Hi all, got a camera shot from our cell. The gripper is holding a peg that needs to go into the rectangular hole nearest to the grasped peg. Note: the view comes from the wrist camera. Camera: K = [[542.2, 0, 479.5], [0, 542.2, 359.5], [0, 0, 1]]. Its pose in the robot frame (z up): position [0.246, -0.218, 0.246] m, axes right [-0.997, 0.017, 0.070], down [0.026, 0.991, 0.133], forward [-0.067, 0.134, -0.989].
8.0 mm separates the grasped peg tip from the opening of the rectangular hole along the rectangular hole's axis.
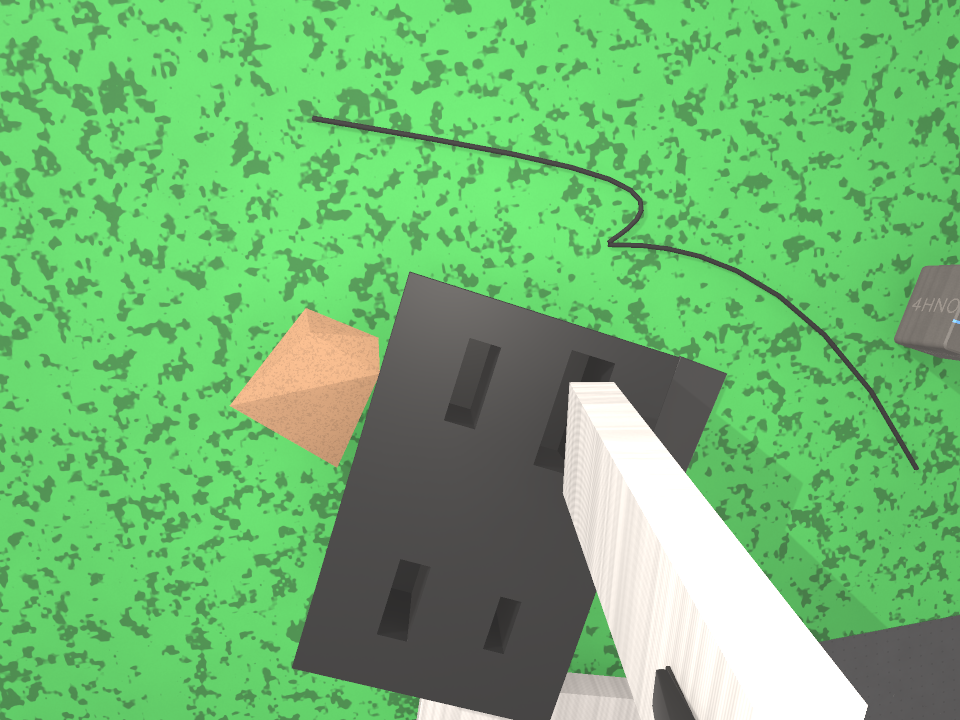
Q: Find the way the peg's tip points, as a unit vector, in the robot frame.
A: [-0.03, -0.19, -0.98]
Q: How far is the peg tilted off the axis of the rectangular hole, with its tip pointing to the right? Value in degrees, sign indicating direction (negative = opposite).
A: 1
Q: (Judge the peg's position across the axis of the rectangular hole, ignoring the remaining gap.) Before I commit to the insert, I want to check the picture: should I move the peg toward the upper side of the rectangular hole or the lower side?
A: Move it toward the upper side in the picture.
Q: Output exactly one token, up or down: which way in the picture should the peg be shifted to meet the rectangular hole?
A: up
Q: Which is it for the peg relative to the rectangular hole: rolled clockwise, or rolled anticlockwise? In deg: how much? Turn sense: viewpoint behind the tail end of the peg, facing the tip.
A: Anticlockwise, 18°
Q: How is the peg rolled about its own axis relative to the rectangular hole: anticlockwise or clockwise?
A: Anticlockwise
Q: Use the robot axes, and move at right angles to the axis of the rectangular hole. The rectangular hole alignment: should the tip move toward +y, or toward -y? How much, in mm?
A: -y, 6.3 mm
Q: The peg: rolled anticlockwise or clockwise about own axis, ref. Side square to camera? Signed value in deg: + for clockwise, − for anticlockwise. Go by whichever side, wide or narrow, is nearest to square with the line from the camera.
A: 28
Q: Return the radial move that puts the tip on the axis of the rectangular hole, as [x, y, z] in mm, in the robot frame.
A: [2.5, -6.3, 0.0]
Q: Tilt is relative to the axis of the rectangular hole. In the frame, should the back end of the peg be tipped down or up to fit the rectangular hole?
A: up
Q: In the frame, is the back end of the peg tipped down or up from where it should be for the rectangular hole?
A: down
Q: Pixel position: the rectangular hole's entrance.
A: (573, 414)
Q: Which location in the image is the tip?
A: (586, 437)
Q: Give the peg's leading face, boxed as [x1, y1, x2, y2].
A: [565, 383, 608, 487]
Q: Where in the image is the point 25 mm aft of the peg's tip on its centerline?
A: (605, 475)
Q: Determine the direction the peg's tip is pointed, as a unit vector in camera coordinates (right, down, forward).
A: [-0.04, -0.32, 0.95]
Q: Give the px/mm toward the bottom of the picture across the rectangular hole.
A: 2.7
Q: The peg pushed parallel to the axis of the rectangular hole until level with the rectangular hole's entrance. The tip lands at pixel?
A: (580, 431)
